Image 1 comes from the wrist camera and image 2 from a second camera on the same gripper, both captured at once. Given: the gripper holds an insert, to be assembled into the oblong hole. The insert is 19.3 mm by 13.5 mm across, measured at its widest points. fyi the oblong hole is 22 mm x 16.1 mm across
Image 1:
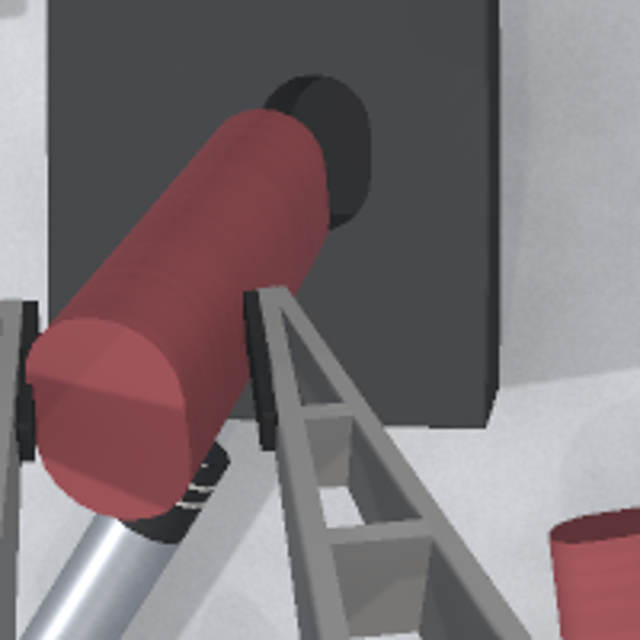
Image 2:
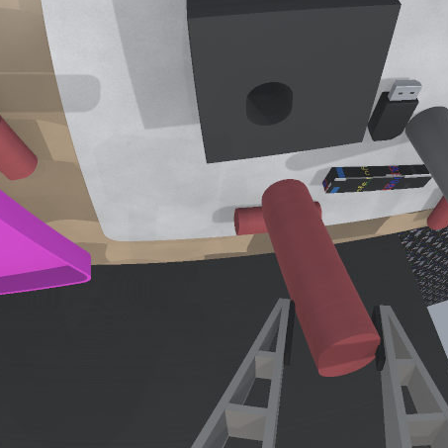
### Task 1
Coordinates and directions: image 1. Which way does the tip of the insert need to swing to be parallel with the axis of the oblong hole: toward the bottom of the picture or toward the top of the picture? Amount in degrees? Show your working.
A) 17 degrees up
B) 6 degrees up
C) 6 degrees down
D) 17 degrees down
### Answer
Tip at [268, 190]
30 mm back along its center line: [183, 314]
If it were straight, that would be at [191, 220]
The difference has a component of 96.0 px toward the bottom of the picture
At about 10.75 px/mm, that's 96.0 / 10.75 = 8.9 mm
Its tail end leans asin(8.9 / 30) = 17° that way, so its tip points toward the top of the picture
Final answer: D
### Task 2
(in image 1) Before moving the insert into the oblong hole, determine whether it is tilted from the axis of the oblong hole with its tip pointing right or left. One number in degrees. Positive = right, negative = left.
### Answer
2
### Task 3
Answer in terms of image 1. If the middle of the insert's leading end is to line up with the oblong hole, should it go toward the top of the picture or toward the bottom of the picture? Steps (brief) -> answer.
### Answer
Tip at [268, 190], oblong hole at [313, 153]
Gap along the axis ≈ 39.4 mm
Pushed straight in, it lands at [333, 164]
Its miss has a component of 10.6 px toward the bottom of the picture
Scale that way ≈ 7.2 px/mm
Offset = 10.6 / 7.2 = 1.5 mm
Final answer: Up
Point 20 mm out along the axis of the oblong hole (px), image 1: [281, 164]
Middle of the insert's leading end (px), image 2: [285, 204]
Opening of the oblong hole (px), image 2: [269, 104]
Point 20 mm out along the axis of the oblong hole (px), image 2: [281, 152]
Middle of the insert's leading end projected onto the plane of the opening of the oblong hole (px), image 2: [261, 103]
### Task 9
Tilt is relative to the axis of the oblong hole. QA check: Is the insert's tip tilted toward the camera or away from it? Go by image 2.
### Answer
The tip is tilted 17° away from the camera.
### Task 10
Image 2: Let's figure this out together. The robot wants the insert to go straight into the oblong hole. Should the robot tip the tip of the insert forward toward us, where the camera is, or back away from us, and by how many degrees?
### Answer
Forward toward us, 17 degrees.
